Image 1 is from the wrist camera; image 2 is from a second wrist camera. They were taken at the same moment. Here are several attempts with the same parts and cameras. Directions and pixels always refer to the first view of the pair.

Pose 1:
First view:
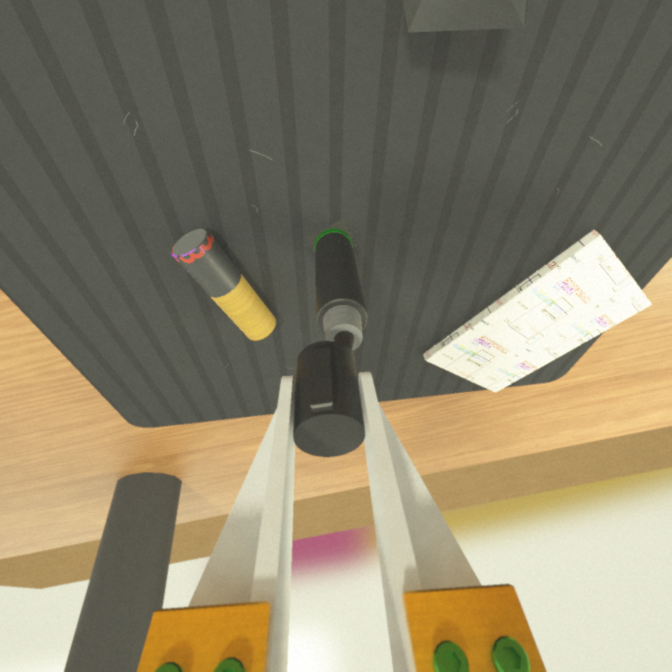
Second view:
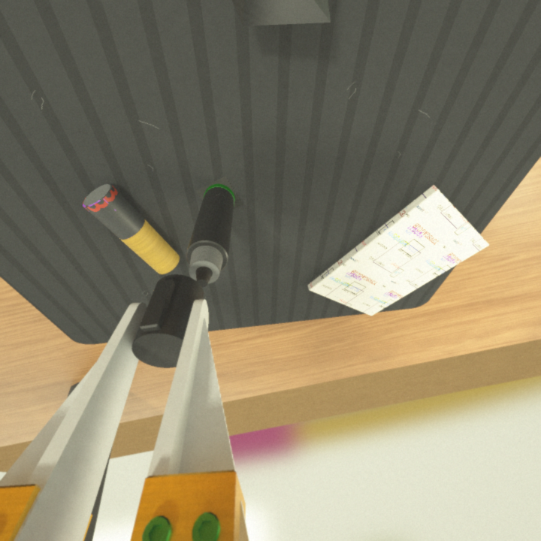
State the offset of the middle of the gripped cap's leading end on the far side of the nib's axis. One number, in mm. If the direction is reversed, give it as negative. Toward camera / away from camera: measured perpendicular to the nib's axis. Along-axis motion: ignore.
-4

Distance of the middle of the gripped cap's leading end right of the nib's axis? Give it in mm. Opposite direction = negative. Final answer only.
-7

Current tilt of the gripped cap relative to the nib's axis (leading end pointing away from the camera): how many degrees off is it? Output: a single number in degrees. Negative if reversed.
0
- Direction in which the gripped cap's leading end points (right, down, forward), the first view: [-0.06, -0.63, 0.78]

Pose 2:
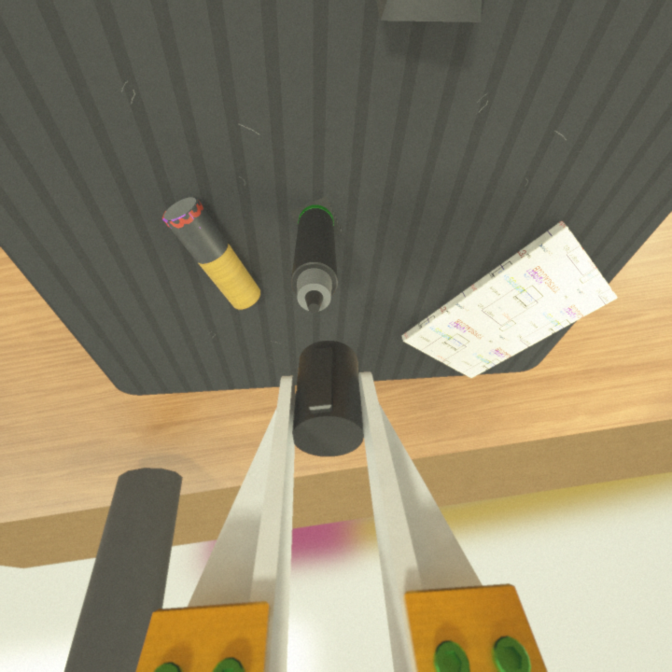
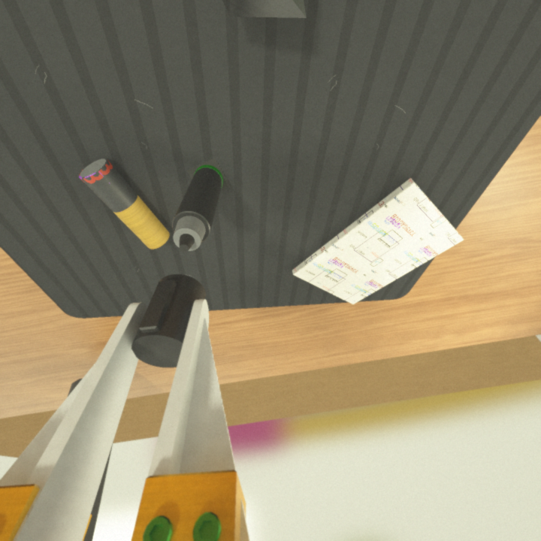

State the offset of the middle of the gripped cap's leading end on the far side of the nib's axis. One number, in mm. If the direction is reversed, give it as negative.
0

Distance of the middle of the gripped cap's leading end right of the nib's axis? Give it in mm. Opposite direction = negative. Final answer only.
5

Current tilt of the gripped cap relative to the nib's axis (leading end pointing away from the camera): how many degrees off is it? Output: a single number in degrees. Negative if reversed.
-1
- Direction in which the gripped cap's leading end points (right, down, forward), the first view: [-0.01, -0.65, 0.76]

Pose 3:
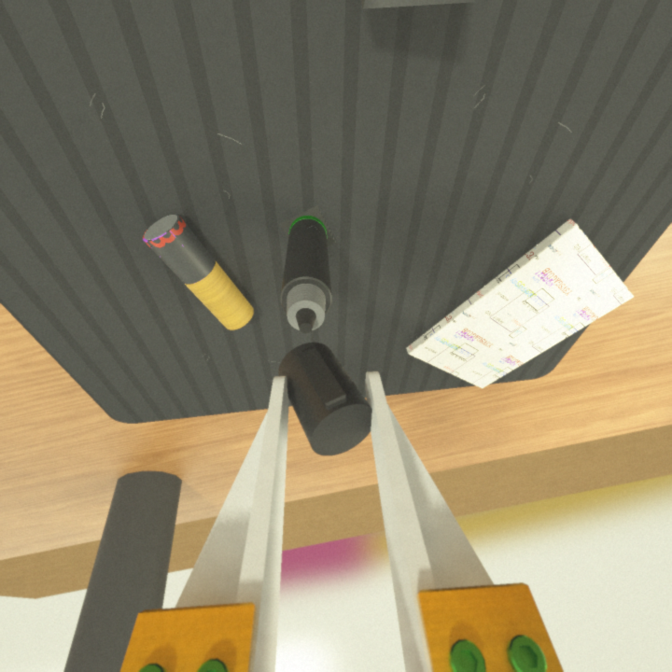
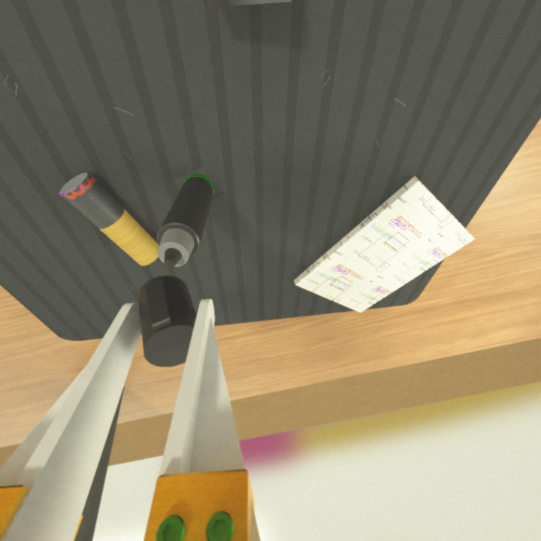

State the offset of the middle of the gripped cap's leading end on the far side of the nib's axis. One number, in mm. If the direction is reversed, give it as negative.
4

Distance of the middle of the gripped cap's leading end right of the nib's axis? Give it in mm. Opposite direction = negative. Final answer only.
1

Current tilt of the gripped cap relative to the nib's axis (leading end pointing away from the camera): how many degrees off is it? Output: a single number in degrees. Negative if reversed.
3
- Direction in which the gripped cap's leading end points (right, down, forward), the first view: [-0.41, -0.54, 0.73]

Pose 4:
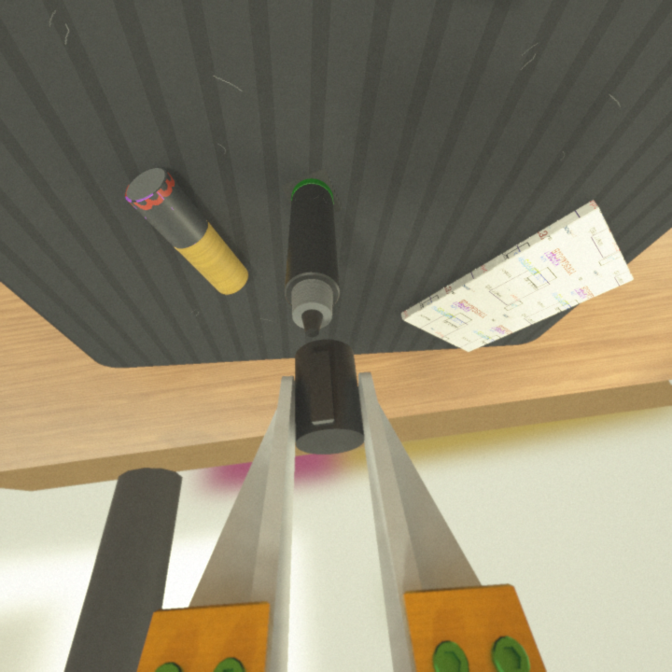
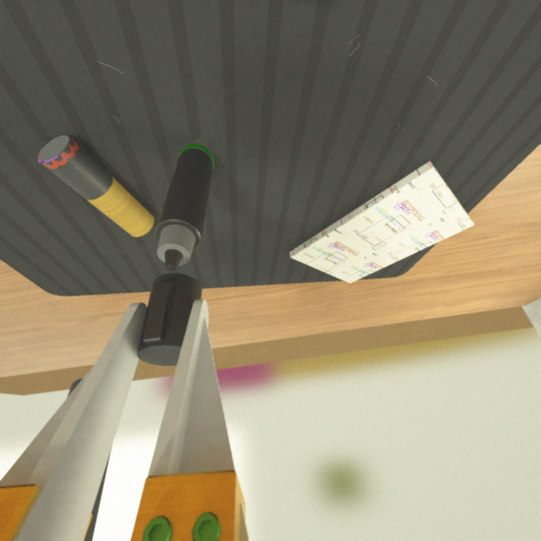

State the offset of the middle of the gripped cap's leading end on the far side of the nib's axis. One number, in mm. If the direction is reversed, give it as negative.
2

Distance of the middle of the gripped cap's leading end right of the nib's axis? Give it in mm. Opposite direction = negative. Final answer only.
4

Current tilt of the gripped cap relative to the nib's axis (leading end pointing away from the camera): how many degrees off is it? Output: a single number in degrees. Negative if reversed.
-3
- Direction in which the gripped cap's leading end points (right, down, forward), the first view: [-0.08, -0.79, 0.60]
